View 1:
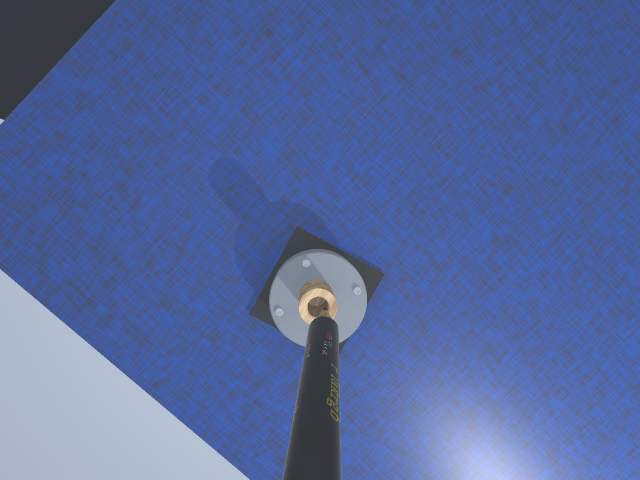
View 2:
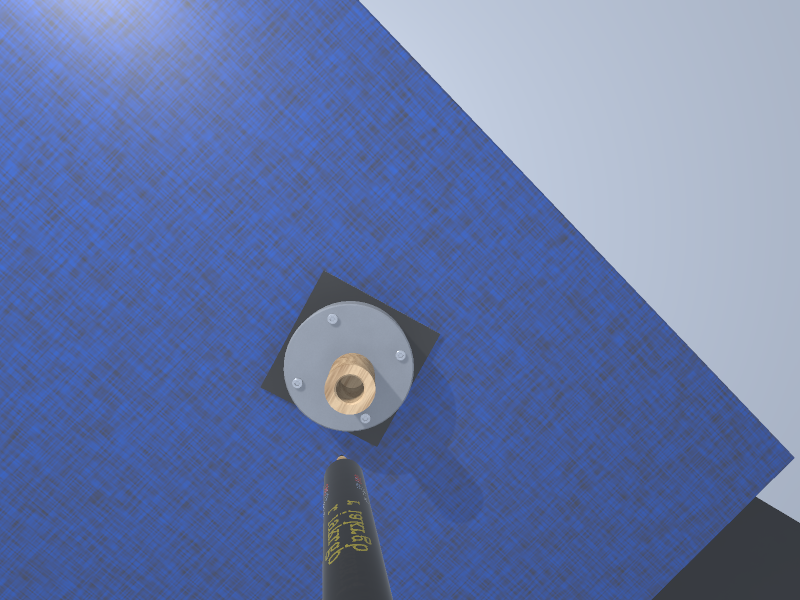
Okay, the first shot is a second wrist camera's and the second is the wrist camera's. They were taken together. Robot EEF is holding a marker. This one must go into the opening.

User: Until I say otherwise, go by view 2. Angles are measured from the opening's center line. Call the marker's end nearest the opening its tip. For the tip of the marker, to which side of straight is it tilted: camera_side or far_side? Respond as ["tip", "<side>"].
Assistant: ["tip", "far_side"]

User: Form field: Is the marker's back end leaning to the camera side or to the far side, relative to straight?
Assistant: The back end leans 7° to the camera side.

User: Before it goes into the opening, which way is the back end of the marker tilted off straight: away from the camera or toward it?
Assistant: The back end is tilted 7° toward the camera.

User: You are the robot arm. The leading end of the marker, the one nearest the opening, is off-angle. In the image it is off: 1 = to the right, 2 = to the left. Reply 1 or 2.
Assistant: 2

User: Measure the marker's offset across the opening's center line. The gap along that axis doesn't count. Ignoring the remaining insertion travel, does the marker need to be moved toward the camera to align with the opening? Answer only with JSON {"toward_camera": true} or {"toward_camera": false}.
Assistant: {"toward_camera": true}

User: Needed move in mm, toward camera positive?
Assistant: 14.9 mm
